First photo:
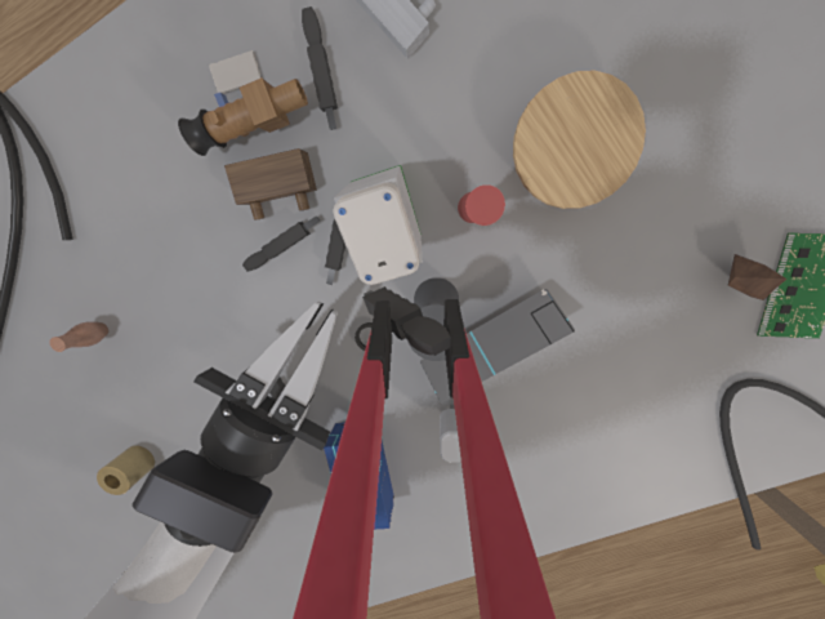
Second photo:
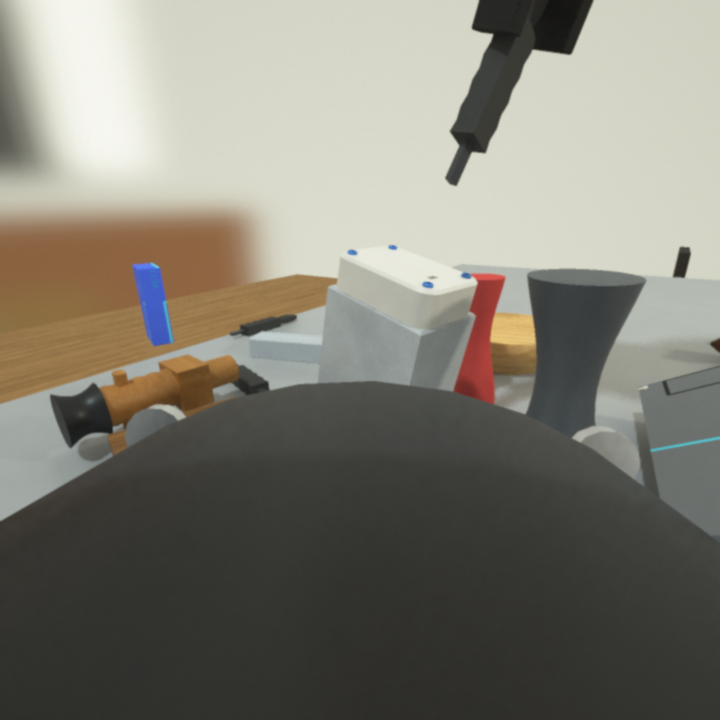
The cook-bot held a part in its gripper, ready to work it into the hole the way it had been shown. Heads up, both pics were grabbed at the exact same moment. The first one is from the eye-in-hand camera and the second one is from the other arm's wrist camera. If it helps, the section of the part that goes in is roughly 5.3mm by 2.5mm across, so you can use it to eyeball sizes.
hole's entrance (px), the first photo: (381, 263)
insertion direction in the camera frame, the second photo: [-0.14, 0.86, 0.49]
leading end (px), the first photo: (368, 293)
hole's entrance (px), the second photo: (432, 277)
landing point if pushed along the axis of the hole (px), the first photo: (375, 268)
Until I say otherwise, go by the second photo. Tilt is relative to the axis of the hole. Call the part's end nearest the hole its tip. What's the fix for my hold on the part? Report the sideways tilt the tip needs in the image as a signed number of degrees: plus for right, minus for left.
11.4°
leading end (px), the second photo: (450, 182)
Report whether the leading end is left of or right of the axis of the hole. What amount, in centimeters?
0.1 cm left
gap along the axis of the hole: 3.4 cm
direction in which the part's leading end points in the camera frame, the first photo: [-0.41, -0.25, 0.88]
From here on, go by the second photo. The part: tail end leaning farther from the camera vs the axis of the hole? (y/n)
yes
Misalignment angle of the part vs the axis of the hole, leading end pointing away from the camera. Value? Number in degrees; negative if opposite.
-24.6
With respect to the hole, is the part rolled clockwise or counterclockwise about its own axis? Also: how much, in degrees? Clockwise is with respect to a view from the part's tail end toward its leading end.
Can't tell exactly from this view: probably between 26.0° clockwise and 4.0° counterclockwise. I'd look again from closer, or from another side.
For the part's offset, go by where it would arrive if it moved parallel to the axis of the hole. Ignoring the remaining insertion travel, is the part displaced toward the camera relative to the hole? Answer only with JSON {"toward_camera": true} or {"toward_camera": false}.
{"toward_camera": true}
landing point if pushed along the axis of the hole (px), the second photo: (427, 280)
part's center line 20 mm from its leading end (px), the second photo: (476, 122)
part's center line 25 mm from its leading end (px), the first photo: (386, 306)
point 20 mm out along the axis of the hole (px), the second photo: (444, 223)
